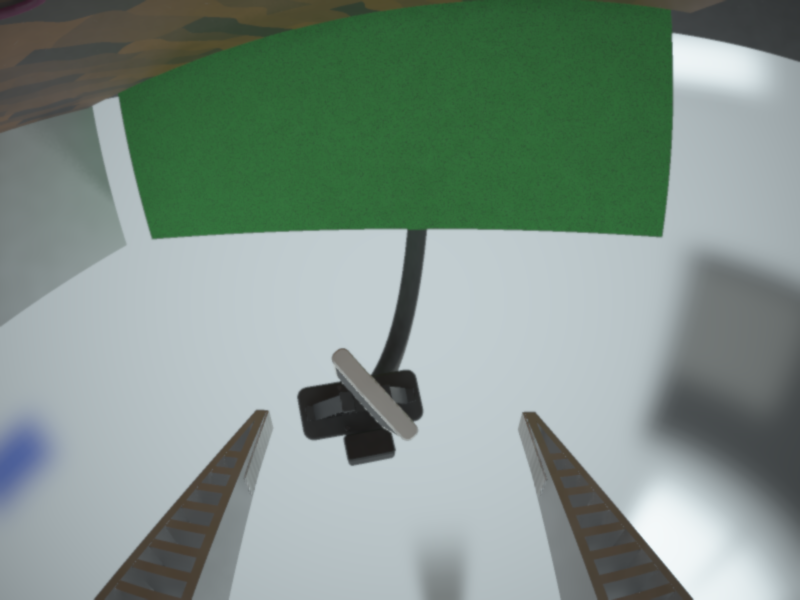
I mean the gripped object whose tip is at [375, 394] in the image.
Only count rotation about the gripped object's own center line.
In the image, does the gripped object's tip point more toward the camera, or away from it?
toward

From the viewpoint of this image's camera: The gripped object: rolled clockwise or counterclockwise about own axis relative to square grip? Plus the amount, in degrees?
31 degrees counterclockwise
